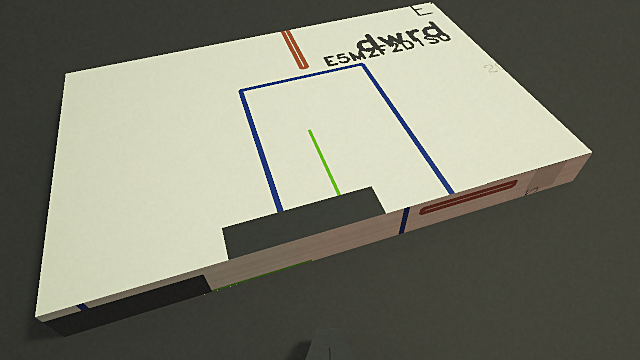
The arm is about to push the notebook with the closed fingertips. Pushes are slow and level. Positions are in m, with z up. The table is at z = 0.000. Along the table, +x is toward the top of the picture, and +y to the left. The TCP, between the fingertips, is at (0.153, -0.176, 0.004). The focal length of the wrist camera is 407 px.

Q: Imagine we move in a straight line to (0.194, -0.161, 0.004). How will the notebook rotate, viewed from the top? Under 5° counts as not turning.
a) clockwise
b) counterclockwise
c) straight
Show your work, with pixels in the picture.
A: The push goes from (329, 339) to (274, 197).
In the picture, it goes mostly up.
The center of mass is at (299, 123).
The push's line passes left of the center of mass.
Pushing up, left of the center of mass, turns it clockwise.
Answer: a
